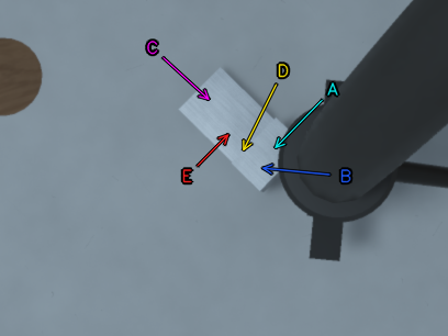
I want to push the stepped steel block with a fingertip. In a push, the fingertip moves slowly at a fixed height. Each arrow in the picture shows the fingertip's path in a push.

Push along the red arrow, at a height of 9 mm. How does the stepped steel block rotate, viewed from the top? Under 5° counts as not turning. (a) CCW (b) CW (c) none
b
